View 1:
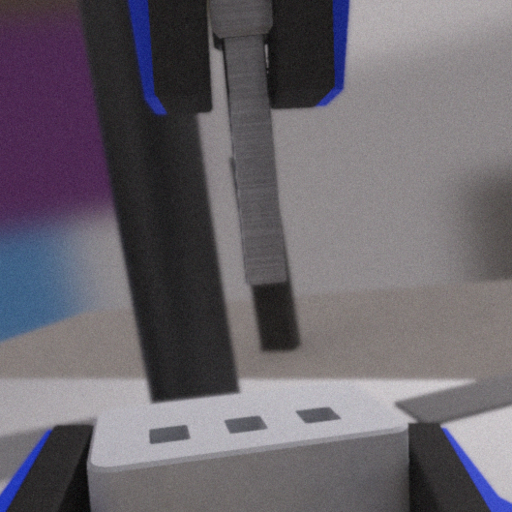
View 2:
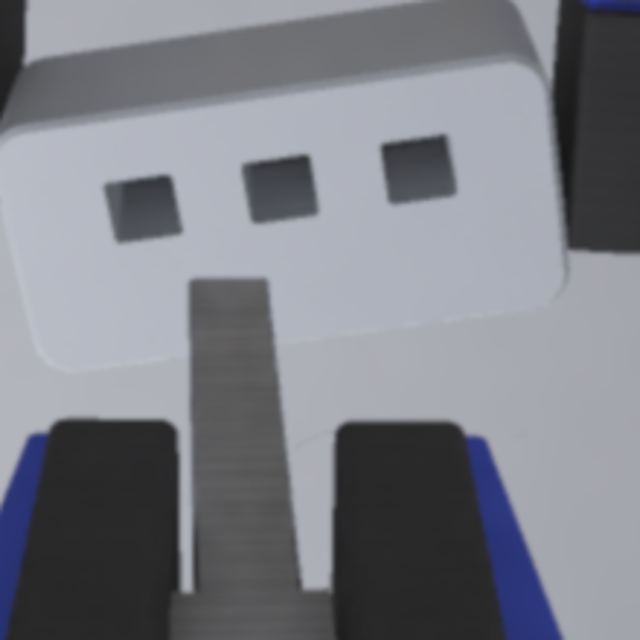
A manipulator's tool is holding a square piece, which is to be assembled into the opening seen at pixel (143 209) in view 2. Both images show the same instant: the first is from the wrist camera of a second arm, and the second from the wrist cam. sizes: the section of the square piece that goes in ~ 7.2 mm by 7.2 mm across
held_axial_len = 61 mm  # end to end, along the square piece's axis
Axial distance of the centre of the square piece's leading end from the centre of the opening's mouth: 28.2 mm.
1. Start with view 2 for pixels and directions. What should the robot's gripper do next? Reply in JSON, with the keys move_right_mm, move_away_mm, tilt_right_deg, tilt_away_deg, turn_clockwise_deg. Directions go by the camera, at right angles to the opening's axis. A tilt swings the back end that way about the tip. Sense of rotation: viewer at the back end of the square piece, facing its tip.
{"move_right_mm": -9.1, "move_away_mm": 5.6, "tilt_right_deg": -3, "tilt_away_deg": 2, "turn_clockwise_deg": -9}
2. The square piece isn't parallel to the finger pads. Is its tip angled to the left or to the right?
left
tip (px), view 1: [265, 280]
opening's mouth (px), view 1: [317, 414]
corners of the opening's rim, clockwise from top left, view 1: [294, 410], [328, 406], [342, 419], [305, 424]
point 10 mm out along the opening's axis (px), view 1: [315, 366]
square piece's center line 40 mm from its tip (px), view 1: [243, 55]
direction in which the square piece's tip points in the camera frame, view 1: [0.10, 0.98, 0.14]
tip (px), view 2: [228, 313]
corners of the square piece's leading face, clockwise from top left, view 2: [187, 278], [268, 276], [268, 347], [188, 349]
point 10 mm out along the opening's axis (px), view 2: [137, 256]
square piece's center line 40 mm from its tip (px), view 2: [247, 621]
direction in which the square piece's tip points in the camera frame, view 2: [-0.04, -0.33, 0.94]
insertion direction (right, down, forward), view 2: [0.01, -0.36, 0.93]
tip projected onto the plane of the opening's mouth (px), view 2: [232, 169]
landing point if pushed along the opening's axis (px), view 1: [272, 427]
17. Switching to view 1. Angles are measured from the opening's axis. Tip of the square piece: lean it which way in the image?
Left
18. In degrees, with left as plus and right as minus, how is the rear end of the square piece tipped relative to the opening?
+2°
